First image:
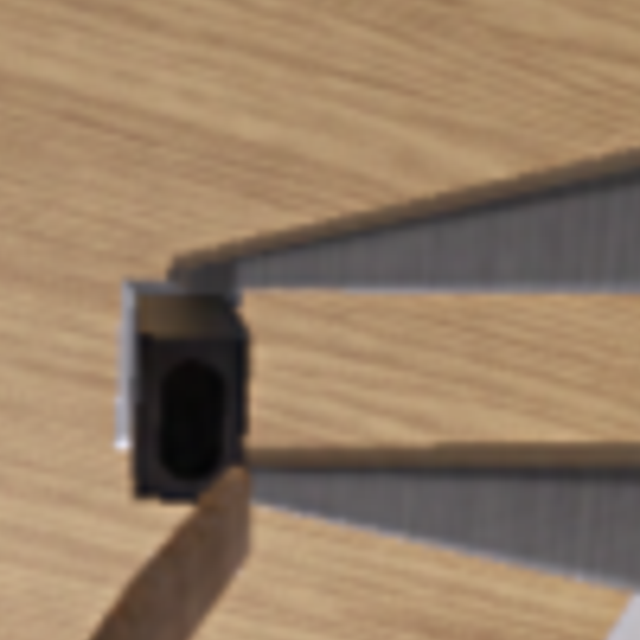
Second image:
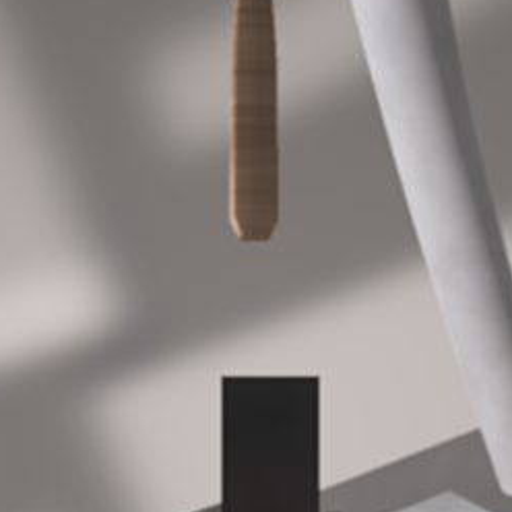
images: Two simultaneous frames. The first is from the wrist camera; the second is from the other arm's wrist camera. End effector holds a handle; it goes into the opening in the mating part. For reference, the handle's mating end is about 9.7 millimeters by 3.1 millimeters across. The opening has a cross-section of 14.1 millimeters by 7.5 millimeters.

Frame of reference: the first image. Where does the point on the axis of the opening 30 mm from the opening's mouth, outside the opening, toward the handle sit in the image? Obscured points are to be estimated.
(206, 481)
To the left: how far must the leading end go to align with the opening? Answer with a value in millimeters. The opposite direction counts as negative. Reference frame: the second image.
-3.2
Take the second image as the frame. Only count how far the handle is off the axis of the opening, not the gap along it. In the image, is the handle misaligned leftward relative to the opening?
Yes
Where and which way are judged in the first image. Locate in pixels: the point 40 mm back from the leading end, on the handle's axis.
(154, 621)
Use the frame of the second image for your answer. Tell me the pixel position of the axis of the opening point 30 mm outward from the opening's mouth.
(270, 228)
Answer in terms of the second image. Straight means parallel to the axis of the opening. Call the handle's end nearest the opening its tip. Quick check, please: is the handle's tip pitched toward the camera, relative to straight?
Yes
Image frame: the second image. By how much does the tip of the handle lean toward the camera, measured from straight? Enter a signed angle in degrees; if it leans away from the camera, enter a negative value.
14°
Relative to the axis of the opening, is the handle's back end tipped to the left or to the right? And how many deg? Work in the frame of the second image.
0°
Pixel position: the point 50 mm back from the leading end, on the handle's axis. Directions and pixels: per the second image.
(254, 25)
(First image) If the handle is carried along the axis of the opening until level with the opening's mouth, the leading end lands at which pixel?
(226, 450)
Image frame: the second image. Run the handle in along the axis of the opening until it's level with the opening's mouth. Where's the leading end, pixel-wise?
(254, 376)
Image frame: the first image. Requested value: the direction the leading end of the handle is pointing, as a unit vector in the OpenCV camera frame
[0.30, -0.20, 0.93]
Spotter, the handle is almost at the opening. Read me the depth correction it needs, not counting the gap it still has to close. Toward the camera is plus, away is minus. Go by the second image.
-4.0 mm
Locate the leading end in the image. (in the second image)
(254, 238)
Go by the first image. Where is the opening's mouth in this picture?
(191, 421)
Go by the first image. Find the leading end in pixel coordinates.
(244, 506)
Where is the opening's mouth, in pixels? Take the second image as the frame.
(270, 377)
